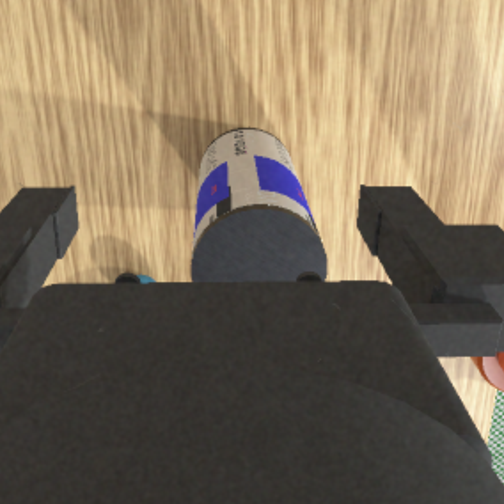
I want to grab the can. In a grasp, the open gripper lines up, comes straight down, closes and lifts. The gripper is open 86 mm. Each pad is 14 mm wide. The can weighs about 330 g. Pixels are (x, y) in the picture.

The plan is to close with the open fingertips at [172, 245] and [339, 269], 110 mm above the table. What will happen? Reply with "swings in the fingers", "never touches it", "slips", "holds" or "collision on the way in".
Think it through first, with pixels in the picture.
Way in: clear.
The fingers overlap it by 12 mm from their tips.
Width at the pads: 65 mm
Once gripped, the pads press on it head-on.
Weight: about 330 g
Center of mass: [251, 210], 1 mm horizontally from the middle of where it's gripped
The pads can hold that.
Answer: holds
